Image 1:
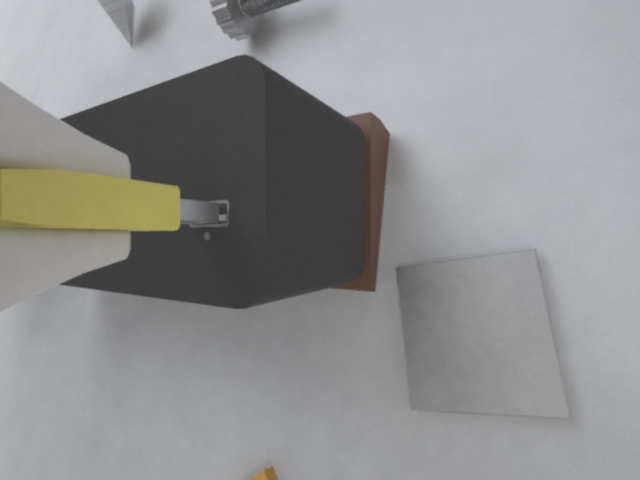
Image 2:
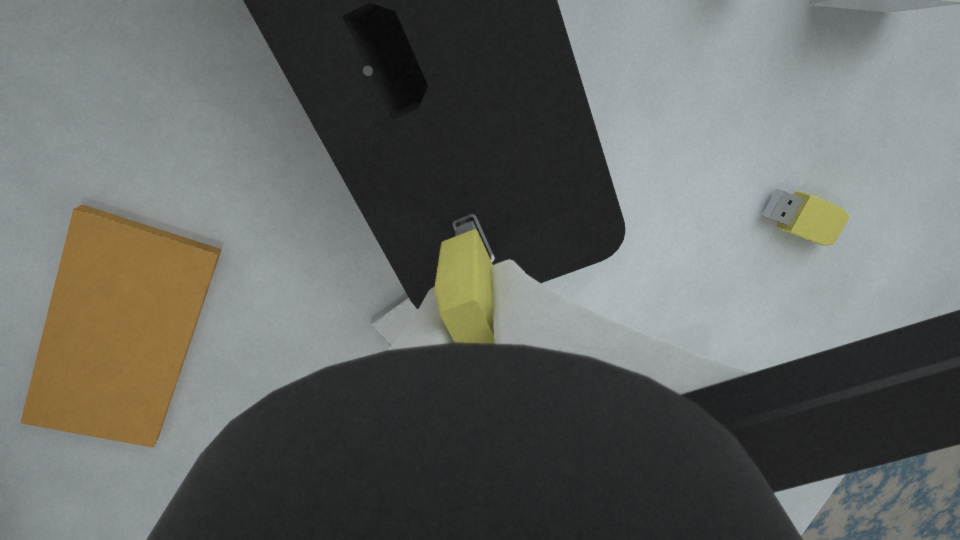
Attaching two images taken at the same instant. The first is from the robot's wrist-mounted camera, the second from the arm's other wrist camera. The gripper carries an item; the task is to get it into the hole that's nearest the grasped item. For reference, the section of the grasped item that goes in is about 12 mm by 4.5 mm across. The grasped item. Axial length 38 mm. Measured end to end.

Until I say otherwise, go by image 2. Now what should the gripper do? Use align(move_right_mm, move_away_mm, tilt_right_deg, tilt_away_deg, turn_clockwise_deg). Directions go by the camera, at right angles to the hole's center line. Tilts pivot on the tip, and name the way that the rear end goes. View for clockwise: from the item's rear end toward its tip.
align(0.0, -0.1, 0, 0, 0)
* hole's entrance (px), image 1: (208, 214)
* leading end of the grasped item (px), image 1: (201, 213)
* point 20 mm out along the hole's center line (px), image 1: (125, 207)
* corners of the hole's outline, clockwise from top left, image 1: (191, 205), (227, 202), (227, 223), (191, 224)
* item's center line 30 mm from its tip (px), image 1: (50, 202)
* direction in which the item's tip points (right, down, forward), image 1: [0.51, 0.00, 0.86]
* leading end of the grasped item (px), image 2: (473, 245)
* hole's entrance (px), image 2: (473, 241)
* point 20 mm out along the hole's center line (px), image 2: (473, 280)
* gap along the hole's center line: 2.1 mm
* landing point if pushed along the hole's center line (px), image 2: (473, 241)
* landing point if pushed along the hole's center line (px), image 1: (208, 214)
